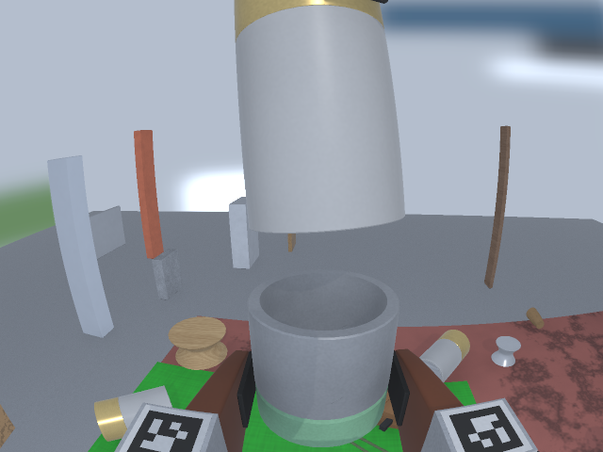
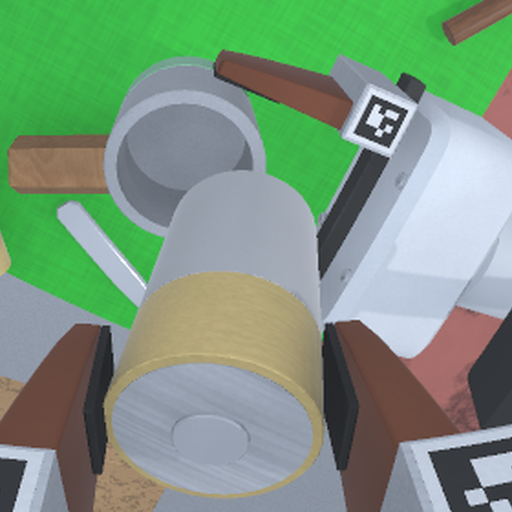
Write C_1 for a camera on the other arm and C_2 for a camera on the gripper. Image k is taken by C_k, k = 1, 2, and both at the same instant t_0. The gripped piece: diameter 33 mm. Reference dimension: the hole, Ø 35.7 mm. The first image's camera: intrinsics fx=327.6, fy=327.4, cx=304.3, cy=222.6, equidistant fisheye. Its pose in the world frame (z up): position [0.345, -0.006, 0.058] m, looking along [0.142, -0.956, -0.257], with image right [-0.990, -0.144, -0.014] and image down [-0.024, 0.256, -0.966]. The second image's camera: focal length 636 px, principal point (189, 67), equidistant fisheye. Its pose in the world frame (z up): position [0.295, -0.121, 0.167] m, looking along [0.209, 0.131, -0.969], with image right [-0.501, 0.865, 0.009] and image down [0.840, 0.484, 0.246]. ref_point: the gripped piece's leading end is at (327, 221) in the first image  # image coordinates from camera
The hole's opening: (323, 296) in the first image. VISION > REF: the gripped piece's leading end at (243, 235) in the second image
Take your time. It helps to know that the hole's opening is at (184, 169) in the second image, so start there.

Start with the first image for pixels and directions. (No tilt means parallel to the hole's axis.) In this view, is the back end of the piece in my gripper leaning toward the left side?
Yes
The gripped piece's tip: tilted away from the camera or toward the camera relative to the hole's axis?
toward
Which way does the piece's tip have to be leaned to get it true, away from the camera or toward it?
Away
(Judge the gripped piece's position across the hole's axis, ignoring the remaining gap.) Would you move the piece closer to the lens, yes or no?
No
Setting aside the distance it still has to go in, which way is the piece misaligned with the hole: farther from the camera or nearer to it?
Nearer
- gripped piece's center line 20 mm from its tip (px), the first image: (319, 127)
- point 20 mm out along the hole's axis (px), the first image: (324, 227)
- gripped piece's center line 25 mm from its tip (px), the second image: (233, 299)
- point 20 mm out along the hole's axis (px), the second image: (183, 202)
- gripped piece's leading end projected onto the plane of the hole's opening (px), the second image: (237, 189)
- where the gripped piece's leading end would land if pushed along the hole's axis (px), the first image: (325, 324)
